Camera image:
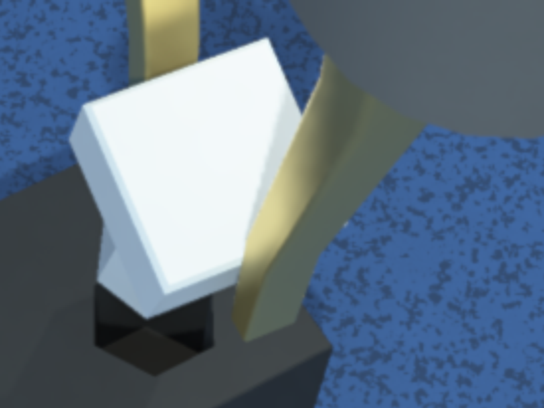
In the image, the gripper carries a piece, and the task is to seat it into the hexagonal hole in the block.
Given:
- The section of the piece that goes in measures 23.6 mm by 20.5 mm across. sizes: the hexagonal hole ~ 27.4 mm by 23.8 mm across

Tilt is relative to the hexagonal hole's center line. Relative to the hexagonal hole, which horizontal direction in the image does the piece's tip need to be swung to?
Right
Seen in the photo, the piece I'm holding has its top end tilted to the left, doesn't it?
No
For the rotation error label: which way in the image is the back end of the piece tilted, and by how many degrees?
Right, 9°
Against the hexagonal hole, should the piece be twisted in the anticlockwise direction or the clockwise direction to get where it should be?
anticlockwise
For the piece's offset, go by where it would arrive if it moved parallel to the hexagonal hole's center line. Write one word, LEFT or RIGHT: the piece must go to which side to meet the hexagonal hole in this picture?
RIGHT
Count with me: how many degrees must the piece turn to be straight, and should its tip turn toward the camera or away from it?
15 degrees, toward the camera.
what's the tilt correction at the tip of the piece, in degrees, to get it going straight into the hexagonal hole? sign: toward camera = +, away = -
+15°
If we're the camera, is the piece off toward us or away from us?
away from us
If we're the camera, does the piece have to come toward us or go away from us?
toward us
